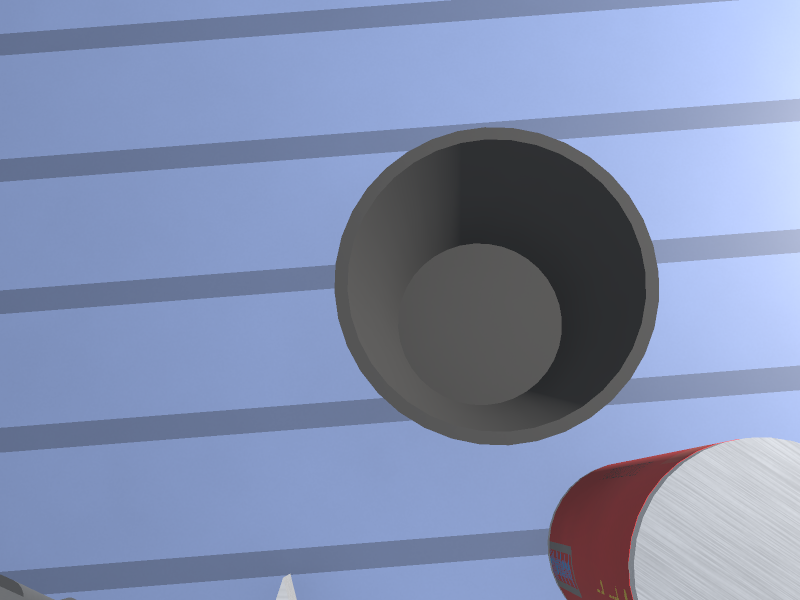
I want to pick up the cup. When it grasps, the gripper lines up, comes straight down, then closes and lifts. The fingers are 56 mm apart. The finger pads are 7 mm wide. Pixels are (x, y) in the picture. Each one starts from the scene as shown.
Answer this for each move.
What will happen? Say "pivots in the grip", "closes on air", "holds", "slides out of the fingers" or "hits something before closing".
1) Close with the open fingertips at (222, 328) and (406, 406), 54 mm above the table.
hits something before closing
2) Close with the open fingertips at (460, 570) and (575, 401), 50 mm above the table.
hits something before closing
